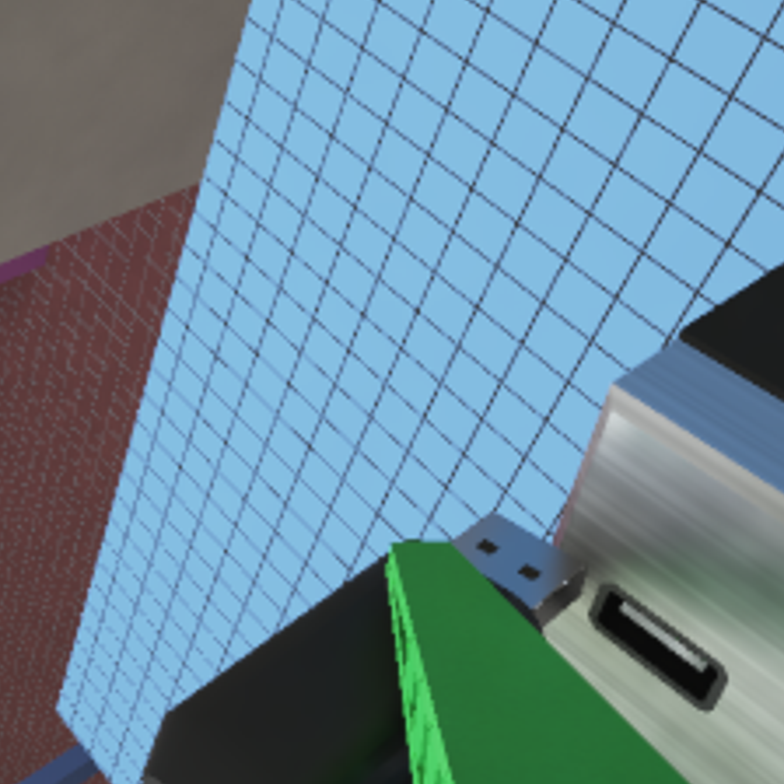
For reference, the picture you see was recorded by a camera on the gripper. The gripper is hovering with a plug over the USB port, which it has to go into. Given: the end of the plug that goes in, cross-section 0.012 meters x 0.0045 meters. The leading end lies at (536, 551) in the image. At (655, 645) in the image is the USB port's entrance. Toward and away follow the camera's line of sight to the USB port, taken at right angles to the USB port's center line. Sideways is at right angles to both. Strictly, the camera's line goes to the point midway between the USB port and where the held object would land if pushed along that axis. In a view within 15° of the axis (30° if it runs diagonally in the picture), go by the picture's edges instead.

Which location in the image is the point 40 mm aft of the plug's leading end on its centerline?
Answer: (288, 748)
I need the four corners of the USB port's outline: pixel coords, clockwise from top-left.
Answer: (609, 588), (720, 671), (703, 704), (596, 621)
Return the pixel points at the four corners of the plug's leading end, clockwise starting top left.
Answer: (492, 508), (588, 563), (583, 595), (488, 539)
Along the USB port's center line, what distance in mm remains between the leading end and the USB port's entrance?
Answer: 0.3 mm
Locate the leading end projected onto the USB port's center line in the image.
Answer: (653, 646)
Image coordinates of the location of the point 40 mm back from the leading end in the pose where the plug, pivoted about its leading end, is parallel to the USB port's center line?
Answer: (281, 738)
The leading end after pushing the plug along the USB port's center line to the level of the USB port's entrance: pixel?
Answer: (538, 549)
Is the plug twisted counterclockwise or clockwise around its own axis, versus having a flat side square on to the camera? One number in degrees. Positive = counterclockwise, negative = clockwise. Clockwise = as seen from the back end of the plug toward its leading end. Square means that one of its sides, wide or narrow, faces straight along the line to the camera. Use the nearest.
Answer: +29.2
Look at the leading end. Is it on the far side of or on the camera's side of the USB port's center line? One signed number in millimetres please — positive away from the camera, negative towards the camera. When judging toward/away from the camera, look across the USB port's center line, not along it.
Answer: +4.0
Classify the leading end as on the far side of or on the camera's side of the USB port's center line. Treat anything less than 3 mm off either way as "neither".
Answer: Far side
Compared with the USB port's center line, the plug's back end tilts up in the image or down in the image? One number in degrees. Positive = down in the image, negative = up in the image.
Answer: +1.6
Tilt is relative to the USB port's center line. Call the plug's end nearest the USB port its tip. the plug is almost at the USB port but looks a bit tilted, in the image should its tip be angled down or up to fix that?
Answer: its tip should be angled down.
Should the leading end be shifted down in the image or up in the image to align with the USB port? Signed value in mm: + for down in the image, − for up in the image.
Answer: +14.3
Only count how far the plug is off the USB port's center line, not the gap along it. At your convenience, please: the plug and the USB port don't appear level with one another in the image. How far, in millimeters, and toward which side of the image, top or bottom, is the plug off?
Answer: Toward the top, 14.3 mm
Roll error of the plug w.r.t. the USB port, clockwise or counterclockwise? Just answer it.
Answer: Counterclockwise
